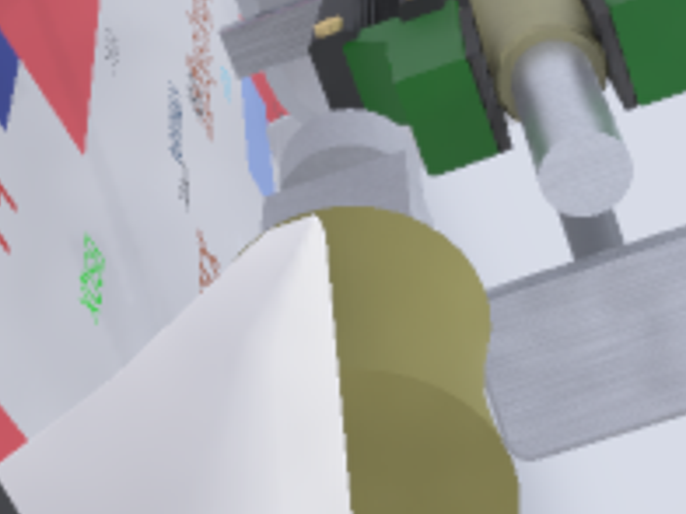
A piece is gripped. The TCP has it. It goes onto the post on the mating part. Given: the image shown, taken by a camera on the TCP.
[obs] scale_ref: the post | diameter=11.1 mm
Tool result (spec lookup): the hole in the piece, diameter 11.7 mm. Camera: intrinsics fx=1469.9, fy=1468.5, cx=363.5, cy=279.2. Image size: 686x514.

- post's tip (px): x=586, y=174
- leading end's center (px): x=350, y=173
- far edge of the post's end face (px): x=592, y=215
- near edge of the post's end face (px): x=579, y=132
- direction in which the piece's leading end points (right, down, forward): [-0.01, -0.50, 0.87]
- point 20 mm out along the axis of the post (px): x=616, y=259
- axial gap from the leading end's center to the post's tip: 6.7 mm
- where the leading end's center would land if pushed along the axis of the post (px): x=349, y=147
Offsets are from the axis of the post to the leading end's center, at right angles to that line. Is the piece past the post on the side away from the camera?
No
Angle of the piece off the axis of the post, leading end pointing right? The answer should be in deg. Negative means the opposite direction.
1
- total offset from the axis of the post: 27.9 mm
